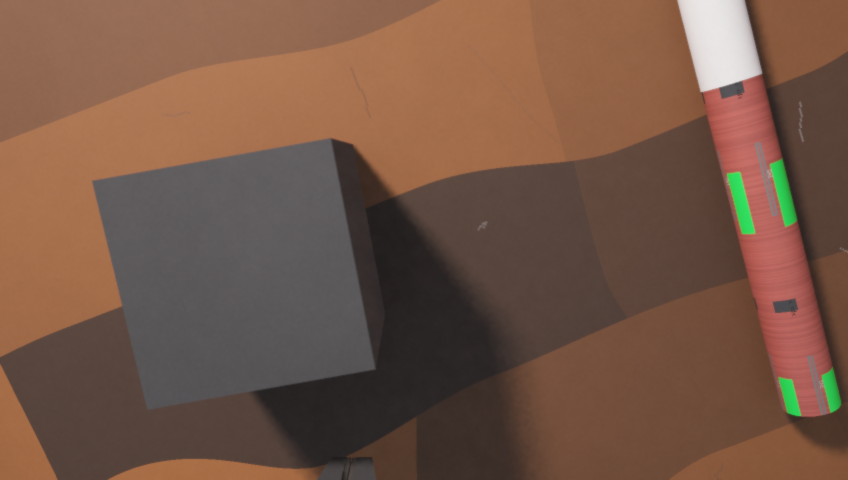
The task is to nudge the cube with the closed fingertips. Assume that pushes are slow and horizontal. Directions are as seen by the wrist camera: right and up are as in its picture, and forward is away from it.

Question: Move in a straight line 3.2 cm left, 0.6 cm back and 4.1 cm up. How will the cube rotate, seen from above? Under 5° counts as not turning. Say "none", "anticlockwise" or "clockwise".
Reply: clockwise

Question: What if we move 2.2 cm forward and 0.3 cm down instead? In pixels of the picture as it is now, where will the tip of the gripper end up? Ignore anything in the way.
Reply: [360, 451]

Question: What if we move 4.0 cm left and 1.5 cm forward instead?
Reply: [222, 449]

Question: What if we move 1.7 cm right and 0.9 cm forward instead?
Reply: [413, 456]
